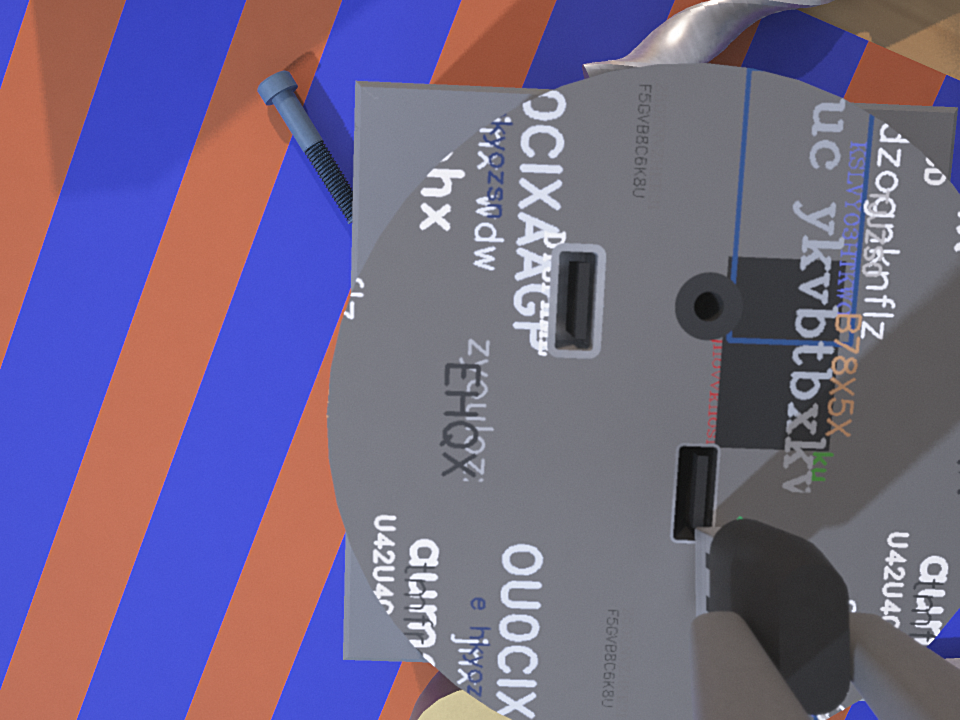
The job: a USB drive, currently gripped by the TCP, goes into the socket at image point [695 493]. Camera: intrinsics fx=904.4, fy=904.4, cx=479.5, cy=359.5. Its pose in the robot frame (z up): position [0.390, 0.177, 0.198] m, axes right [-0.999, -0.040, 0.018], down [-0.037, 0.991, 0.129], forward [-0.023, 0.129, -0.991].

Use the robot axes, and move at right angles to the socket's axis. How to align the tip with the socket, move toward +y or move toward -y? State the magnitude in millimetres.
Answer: -y, 10 mm

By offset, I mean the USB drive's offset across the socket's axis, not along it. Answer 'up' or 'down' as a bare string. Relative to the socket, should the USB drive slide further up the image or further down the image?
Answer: up

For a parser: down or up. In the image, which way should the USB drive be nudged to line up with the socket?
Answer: up

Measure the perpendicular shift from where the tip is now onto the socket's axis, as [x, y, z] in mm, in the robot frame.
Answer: [2.6, -10.2, 0.0]
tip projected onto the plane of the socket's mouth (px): (709, 570)
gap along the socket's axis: 1 mm
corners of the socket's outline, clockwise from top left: (678, 445), (718, 446), (711, 541), (672, 540)

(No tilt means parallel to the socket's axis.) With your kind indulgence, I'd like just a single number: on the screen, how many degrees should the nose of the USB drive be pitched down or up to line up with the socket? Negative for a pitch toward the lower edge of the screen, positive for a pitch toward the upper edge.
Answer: +9.8°

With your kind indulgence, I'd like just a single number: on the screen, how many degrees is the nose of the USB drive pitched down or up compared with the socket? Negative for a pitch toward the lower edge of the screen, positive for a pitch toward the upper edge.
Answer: -9.8°

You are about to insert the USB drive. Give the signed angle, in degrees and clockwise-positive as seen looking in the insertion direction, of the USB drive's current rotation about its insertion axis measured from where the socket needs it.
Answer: -1.9°
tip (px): (712, 573)

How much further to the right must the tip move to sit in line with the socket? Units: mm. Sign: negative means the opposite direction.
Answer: -2

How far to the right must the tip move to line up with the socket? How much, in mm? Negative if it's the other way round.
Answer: -2
